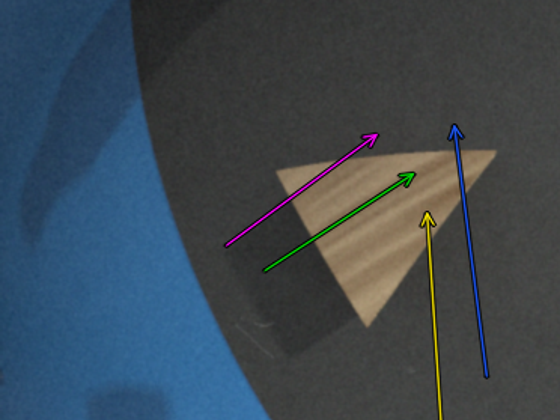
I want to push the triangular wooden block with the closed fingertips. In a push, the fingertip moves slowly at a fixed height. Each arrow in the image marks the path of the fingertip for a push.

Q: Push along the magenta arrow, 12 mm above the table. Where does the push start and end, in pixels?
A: From [226, 245] to [376, 134]

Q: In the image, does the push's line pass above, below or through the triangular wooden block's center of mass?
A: Above it

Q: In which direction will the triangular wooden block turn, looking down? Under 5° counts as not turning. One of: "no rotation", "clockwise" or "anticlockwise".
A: clockwise
